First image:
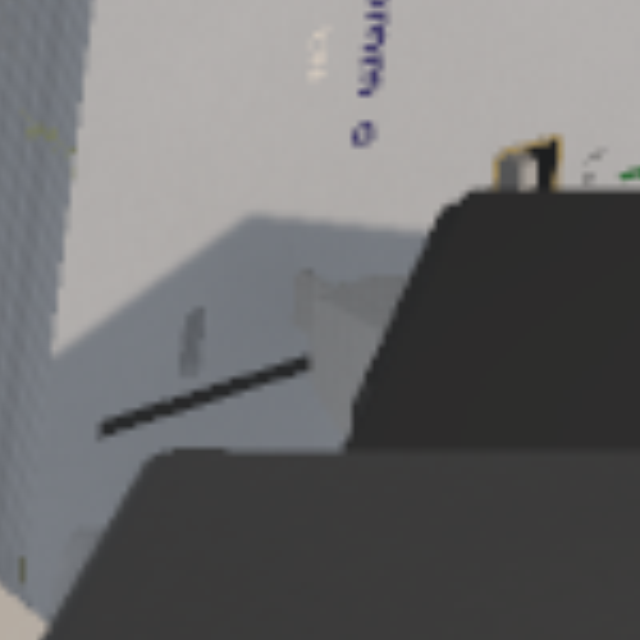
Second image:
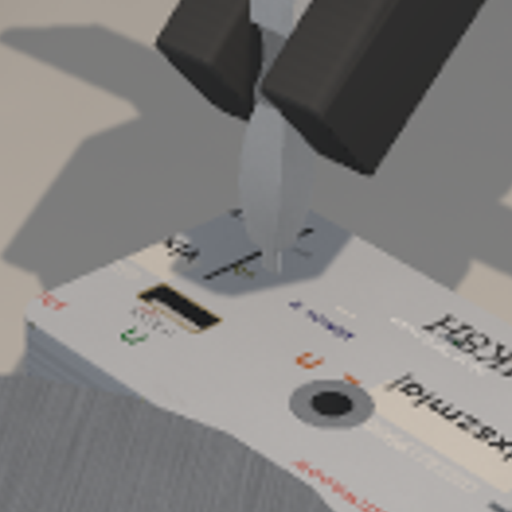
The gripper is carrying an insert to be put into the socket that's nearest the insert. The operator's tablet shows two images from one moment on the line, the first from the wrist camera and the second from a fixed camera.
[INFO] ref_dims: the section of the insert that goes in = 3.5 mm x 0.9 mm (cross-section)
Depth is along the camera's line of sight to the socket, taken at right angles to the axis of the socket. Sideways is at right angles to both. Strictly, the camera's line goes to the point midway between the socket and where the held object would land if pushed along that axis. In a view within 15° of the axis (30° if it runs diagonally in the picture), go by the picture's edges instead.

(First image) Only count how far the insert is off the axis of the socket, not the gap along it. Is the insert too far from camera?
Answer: Yes
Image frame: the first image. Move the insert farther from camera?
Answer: No
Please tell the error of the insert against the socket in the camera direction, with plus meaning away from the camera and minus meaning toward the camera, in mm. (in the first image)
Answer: +5 mm
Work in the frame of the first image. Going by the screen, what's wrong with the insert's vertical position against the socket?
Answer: It's high
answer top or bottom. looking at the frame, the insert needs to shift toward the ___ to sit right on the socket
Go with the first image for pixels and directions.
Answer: bottom
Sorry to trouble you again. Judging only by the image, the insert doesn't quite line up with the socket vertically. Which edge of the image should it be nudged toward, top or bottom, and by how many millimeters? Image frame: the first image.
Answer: Bottom, 5 mm
